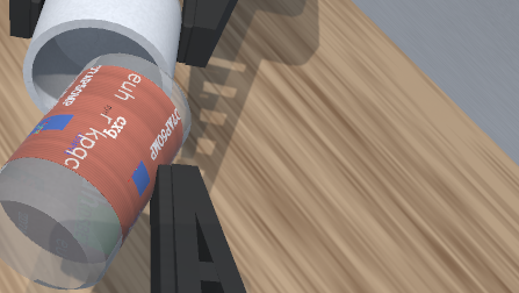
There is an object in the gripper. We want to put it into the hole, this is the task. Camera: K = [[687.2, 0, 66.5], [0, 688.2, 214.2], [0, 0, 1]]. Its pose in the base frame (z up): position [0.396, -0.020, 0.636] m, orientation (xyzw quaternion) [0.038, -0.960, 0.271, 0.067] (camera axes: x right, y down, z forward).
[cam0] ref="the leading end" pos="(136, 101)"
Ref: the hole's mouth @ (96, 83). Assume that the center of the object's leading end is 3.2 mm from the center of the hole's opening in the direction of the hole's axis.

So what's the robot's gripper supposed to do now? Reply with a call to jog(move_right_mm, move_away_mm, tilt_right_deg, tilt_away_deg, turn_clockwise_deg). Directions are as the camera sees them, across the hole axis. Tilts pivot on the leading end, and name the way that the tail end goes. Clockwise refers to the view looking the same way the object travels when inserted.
jog(-8.8, 0.3, 17, 0, 0)
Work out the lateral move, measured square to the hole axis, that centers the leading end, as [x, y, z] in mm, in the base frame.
[8.6, -1.4, -0.9]
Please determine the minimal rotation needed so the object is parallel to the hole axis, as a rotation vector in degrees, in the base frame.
[1, -2, 17]
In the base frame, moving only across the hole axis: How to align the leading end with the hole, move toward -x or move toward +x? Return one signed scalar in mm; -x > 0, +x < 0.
-8.6
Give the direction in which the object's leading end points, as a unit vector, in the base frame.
[-0.45, -0.89, -0.07]
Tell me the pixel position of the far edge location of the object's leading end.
(127, 137)
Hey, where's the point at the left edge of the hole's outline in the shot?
(32, 69)
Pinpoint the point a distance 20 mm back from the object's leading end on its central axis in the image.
(92, 164)
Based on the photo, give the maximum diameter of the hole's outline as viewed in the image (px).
132
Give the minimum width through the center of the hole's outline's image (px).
101
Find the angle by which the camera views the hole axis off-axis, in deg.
41.3
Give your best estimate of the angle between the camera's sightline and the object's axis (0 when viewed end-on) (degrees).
44.3
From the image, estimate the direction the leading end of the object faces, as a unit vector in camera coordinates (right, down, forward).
[0.47, -0.67, 0.57]
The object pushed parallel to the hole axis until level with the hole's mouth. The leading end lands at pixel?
(138, 91)
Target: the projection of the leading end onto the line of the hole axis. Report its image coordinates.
(93, 93)
